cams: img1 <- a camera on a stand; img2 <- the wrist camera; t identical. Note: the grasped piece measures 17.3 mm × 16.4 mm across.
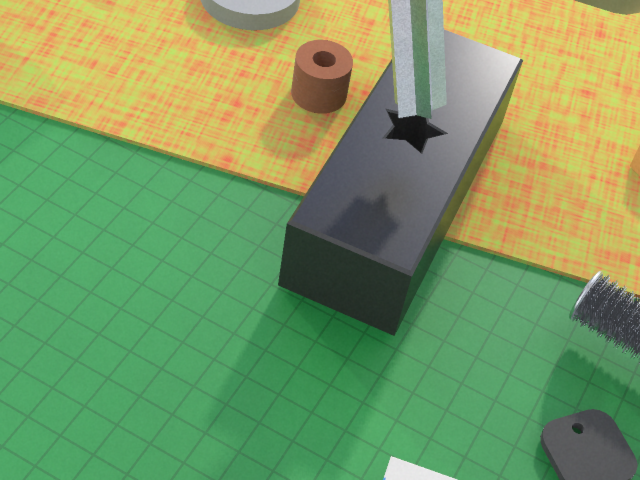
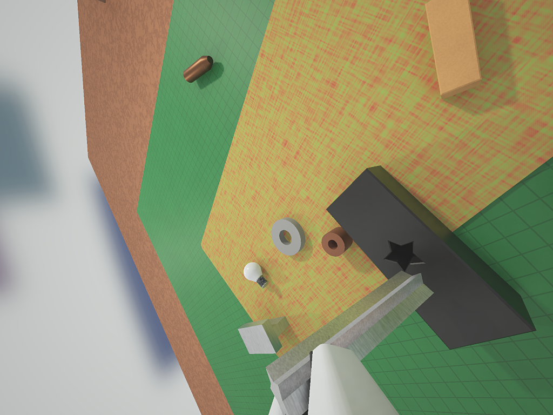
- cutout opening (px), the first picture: [412, 127]
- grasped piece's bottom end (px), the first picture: [419, 107]
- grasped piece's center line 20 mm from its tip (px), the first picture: [416, 51]
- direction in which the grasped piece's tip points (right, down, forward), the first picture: [0.09, 0.82, 0.56]
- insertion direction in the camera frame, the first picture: [-0.12, 0.63, 0.77]
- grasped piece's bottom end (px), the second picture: [414, 284]
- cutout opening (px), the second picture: [402, 255]
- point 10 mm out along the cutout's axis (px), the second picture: [399, 262]
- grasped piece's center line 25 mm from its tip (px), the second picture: [387, 307]
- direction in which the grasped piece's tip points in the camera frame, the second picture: [0.84, -0.26, 0.47]
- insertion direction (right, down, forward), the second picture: [0.63, -0.21, 0.74]
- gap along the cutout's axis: 20.6 mm
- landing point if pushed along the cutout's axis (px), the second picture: [419, 268]
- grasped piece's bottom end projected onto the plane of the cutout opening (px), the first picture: [408, 150]
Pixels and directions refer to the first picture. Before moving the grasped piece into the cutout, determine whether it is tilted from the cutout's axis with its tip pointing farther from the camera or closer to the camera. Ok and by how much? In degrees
13° closer
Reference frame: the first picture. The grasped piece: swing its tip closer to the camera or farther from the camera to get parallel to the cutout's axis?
farther
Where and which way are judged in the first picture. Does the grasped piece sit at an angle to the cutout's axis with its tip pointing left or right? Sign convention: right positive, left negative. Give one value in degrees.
+15
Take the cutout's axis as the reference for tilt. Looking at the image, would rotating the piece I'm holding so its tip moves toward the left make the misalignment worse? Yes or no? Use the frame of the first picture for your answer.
No
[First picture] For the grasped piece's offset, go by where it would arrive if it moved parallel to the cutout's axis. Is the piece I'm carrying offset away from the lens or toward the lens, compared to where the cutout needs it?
It's offset toward the lens.
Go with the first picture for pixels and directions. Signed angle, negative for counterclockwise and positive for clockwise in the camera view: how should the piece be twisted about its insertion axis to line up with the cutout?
10°
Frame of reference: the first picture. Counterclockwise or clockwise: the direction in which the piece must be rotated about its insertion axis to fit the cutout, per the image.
clockwise
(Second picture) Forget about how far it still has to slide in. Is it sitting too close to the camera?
No
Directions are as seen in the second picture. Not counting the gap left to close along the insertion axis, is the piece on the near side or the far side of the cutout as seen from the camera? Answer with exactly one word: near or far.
far
